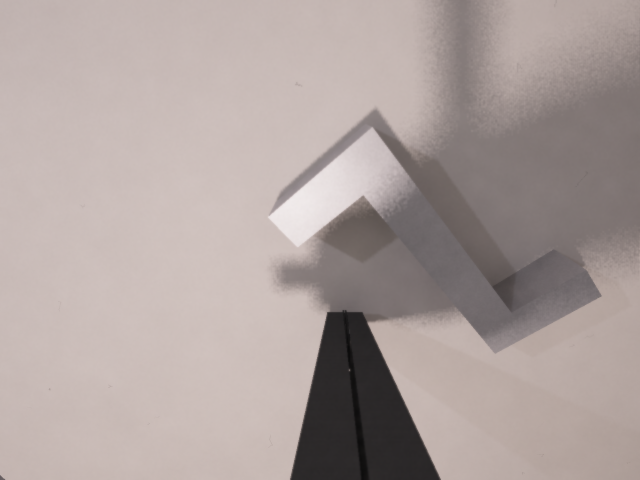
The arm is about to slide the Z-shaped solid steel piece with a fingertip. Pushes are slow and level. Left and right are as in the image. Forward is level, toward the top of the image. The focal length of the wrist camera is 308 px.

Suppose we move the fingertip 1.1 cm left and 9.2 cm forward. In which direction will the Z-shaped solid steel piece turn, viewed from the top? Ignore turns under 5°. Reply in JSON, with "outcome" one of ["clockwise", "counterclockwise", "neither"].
{"outcome": "clockwise"}

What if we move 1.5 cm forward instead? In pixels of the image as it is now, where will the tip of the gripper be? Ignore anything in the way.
(344, 296)

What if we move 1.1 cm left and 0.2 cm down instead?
(323, 317)
